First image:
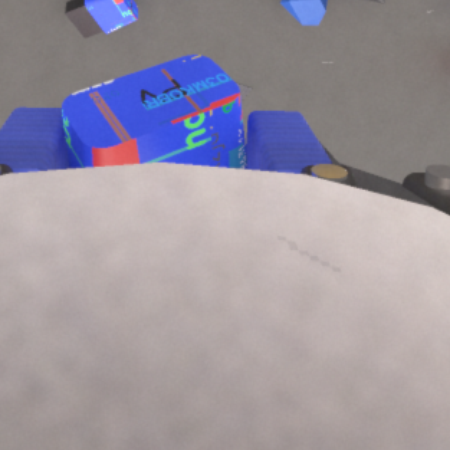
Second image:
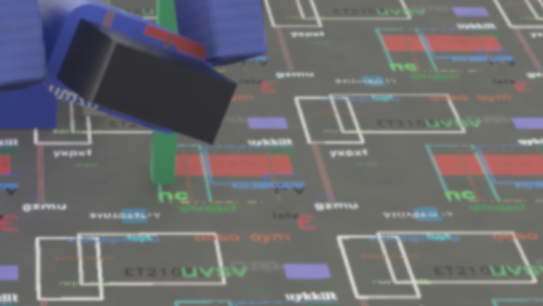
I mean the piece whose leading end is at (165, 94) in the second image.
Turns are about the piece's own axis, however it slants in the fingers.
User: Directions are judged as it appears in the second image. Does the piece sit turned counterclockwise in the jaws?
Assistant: No
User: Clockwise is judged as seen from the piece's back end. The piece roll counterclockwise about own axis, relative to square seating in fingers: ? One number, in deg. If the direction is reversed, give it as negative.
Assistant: +26
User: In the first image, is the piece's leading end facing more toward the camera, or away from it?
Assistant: Away
